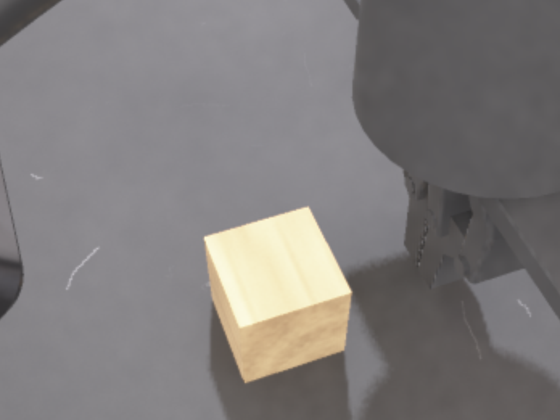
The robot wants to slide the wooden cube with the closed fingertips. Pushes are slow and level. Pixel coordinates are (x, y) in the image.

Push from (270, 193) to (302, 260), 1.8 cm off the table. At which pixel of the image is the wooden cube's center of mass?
(276, 295)

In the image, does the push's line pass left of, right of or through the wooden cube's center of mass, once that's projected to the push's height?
Right of it

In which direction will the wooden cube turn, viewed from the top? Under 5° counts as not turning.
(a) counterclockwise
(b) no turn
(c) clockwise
c
